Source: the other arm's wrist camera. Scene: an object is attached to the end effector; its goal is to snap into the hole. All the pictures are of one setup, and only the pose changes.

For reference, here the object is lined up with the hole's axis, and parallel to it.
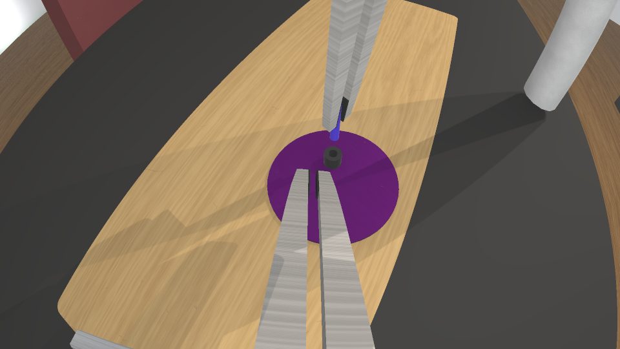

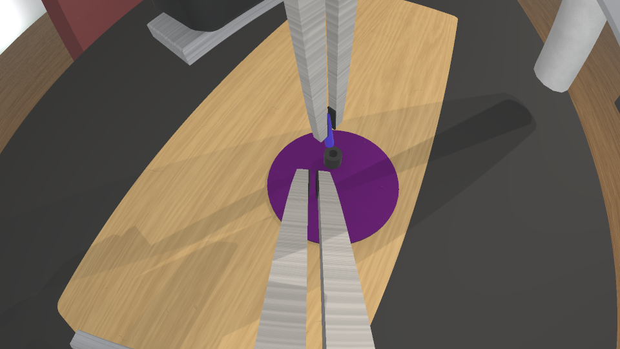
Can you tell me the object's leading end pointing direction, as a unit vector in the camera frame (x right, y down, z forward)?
[0.14, 0.47, 0.87]

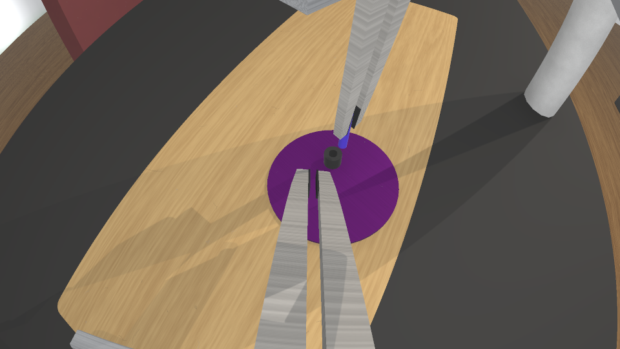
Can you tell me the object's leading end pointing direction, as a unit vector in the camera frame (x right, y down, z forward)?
[-0.05, 0.59, 0.81]
